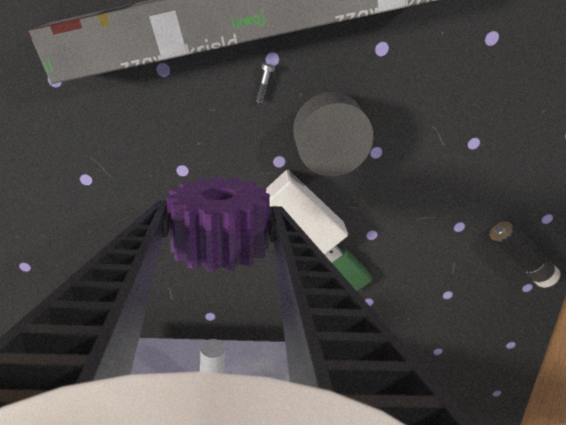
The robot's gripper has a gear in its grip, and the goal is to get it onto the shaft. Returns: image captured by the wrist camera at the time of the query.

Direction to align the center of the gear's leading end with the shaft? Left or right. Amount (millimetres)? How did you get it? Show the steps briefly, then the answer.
Leading end at [220, 246], shaft at [212, 348]
Gap along the axis ≈ 54.9 mm
Pushed straight on, it lands at [216, 347]
Its miss has a component of 3.6 px right
Scale that way ≈ 2.2 px/mm
Offset = 3.6 / 2.2 = 1.6 mm
Answer: 1.6 mm left
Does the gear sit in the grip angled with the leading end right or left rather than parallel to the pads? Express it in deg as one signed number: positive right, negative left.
3
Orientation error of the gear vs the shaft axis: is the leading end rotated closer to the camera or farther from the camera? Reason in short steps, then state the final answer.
Leading end at [220, 246]
20 mm back along its center line: [218, 199]
If it were straight, that would be at [221, 201]
The difference has a component of 2.3 px farther from the camera
At about 1.25 px/mm, that's 2.3 / 1.25 = 1.8 mm
Its rear end leans asin(1.8 / 20) = 5° that way, so its leading end points closer to the camera
Answer: Closer
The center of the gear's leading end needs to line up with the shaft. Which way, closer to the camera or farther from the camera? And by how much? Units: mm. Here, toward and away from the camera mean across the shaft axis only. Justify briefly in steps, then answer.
Leading end at [220, 246], shaft at [212, 348]
Gap along the axis ≈ 54.9 mm
Pushed straight on, it lands at [216, 347]
Its miss has a component of 1.1 px farther from the camera
Scale that way ≈ 1.6 px/mm
Offset = 1.1 / 1.6 = 0.7 mm
Answer: 0.7 mm closer
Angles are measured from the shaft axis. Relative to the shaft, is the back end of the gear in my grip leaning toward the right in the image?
No
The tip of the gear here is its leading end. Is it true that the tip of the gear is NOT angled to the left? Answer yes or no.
yes
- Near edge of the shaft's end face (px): [212, 357]
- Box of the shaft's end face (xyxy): [200, 339, 225, 357]
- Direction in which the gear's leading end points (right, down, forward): [-0.02, 0.89, 0.46]
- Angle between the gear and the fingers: 91°
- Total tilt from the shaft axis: 6°
